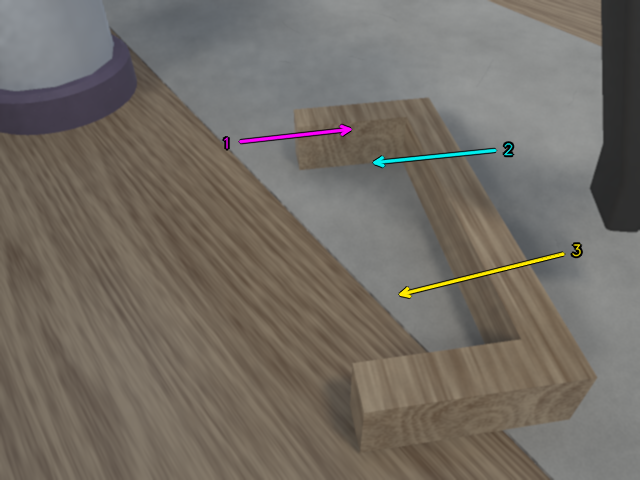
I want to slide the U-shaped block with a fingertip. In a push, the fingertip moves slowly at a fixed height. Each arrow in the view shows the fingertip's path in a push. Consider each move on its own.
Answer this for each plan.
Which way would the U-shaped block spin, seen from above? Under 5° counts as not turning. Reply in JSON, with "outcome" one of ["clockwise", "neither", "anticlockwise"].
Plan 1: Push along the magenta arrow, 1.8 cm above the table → {"outcome": "clockwise"}
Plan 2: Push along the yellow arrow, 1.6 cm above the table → {"outcome": "clockwise"}
